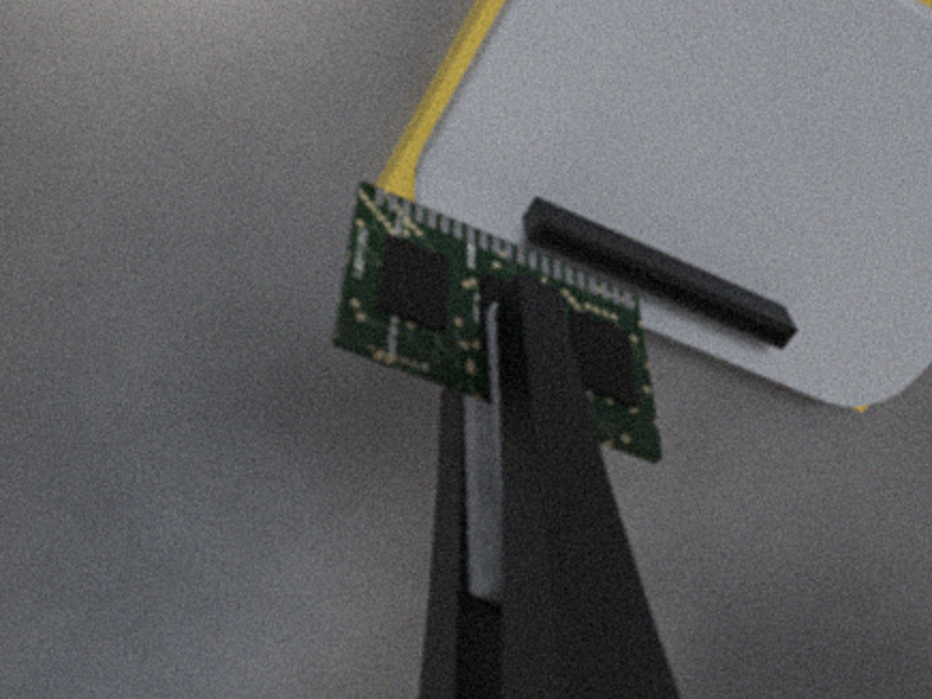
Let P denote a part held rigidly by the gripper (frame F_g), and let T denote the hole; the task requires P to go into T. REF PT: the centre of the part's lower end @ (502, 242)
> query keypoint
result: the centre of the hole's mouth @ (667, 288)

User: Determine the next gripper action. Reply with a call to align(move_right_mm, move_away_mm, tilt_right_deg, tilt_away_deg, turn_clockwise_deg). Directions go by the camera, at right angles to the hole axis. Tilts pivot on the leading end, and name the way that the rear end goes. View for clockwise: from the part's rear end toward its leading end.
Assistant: align(21.6, 19.0, 6, -6, 1)

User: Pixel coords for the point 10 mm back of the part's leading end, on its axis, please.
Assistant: (503, 290)

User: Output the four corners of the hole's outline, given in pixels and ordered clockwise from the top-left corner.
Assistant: (544, 228), (789, 335), (781, 344), (537, 239)

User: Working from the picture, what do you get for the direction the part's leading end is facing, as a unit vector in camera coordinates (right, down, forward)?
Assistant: [0.03, -0.64, 0.76]

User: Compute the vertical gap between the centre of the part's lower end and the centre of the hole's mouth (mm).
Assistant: 4.4

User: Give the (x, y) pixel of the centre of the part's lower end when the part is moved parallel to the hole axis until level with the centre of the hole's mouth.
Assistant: (499, 226)

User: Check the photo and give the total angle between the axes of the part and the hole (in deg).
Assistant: 9.0
